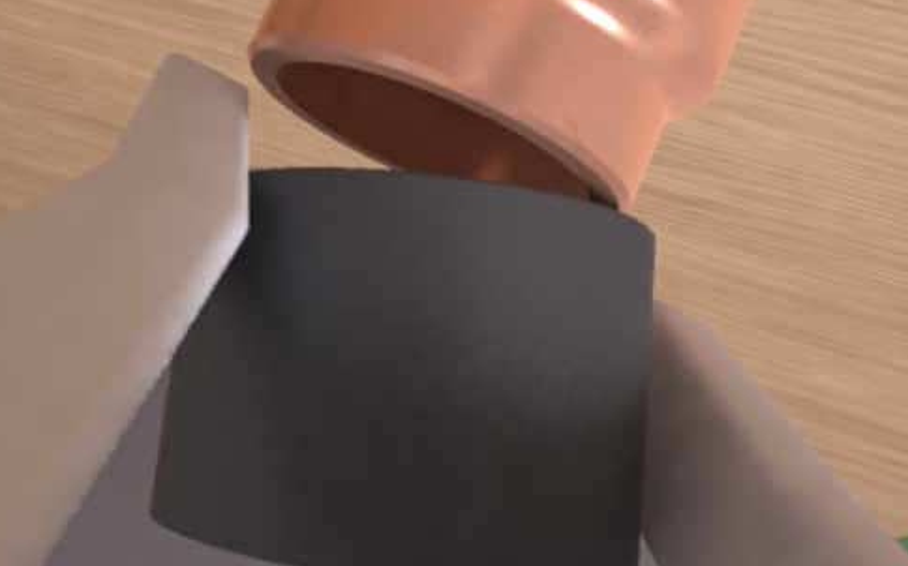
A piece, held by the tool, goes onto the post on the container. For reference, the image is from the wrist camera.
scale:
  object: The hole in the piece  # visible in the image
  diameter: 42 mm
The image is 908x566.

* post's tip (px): (426, 141)
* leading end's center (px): (417, 220)
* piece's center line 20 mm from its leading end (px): (396, 422)
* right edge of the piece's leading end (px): (645, 246)
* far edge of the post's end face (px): (411, 178)
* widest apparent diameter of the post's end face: 397 px
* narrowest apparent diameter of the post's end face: 96 px
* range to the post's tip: 10.5 cm
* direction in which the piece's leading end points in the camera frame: [0.13, -0.97, 0.20]
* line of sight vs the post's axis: 76°
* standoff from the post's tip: 8 mm
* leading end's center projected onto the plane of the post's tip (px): (446, 152)
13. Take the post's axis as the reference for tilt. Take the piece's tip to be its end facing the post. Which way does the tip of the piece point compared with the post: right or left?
Left
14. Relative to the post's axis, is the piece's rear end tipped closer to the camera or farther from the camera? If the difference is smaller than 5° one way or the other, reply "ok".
ok
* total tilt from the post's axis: 17°
